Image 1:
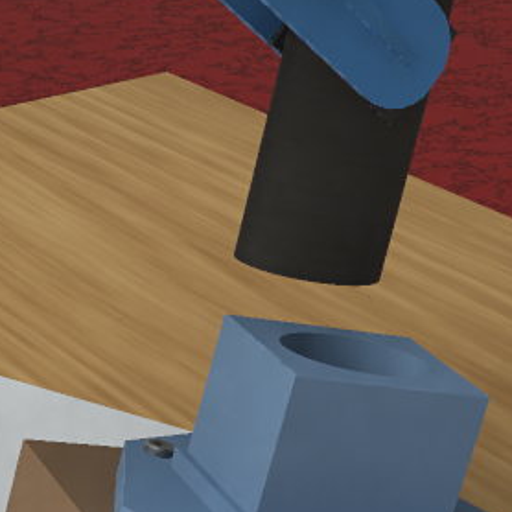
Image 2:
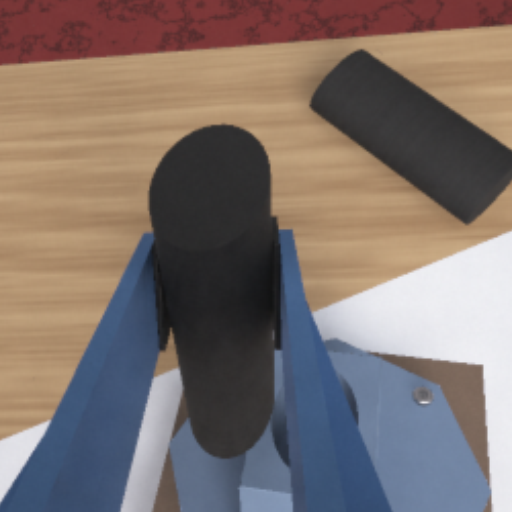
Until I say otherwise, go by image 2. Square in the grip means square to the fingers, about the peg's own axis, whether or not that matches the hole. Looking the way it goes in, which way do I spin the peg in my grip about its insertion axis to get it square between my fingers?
Counterclockwise
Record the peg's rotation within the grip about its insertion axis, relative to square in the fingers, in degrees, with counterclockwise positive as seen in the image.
-9°
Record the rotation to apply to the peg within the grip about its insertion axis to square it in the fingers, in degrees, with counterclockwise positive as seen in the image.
+9°
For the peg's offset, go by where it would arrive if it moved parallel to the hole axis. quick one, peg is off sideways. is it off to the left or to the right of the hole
to the left
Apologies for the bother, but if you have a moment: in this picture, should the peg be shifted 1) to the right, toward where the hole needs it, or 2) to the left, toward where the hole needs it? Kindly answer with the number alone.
1
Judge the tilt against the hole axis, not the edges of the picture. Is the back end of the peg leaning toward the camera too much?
Yes
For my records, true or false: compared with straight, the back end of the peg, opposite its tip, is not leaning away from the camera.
True
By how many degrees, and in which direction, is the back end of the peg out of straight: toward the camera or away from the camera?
2°, toward the camera
